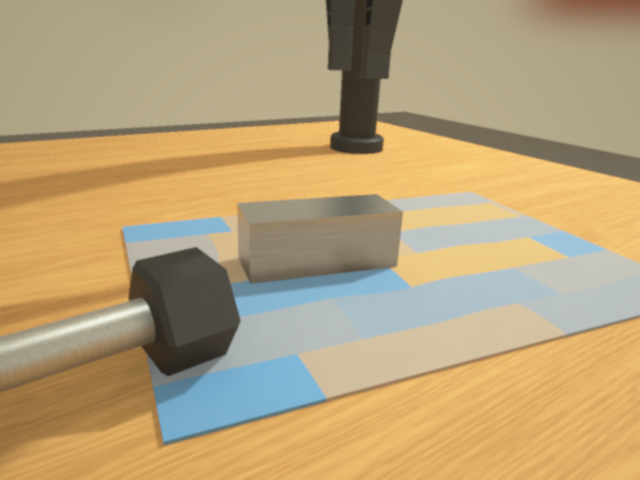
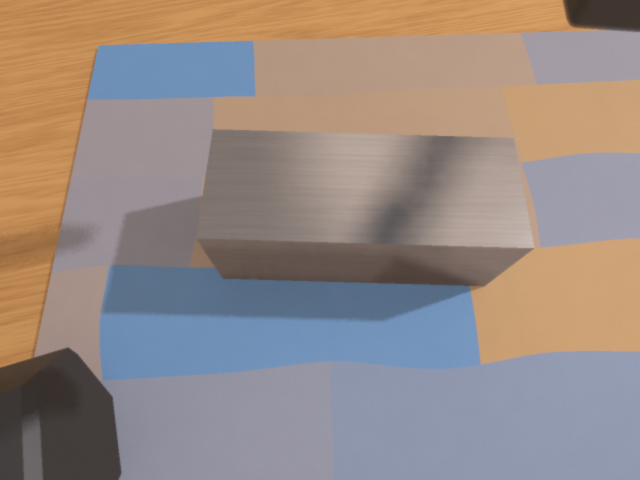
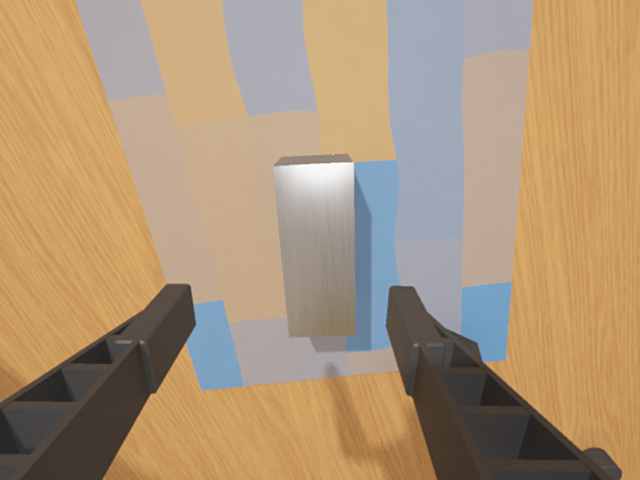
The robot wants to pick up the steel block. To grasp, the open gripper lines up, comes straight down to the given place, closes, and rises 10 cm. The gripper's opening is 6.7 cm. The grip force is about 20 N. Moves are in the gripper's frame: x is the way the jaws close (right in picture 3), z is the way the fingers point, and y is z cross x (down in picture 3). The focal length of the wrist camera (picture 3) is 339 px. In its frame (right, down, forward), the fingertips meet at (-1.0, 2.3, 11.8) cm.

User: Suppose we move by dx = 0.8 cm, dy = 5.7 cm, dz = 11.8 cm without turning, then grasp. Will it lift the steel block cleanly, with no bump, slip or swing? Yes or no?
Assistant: No

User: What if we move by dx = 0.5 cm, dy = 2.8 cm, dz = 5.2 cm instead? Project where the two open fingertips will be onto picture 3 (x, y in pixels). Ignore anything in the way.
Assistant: (245, 300) and (374, 301)

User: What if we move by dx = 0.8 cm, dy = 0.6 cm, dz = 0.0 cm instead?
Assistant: (218, 320) and (407, 322)

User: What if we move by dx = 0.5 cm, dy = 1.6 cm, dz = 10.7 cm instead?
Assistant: (261, 239) and (363, 240)

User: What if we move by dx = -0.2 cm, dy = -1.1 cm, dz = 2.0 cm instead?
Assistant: (204, 252) and (375, 254)
